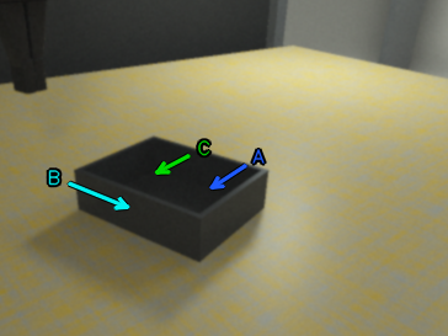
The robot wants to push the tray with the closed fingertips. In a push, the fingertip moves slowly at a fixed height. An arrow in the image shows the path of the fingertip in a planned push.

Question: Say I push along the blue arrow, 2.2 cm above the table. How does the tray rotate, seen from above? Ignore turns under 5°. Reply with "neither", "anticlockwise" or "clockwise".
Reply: clockwise
